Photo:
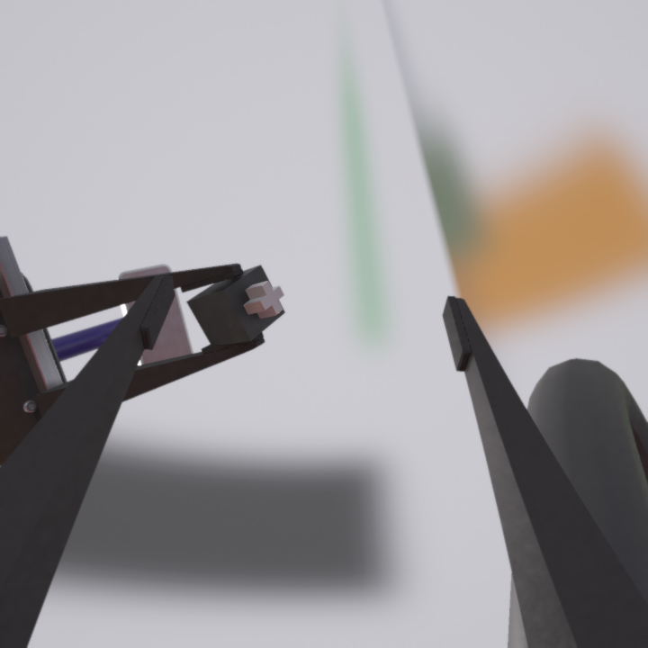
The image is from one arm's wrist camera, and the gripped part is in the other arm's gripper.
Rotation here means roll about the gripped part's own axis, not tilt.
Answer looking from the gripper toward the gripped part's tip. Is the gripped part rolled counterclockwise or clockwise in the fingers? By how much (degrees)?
clockwise, 13°
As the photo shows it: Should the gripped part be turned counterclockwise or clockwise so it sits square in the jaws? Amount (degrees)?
clockwise, 13°
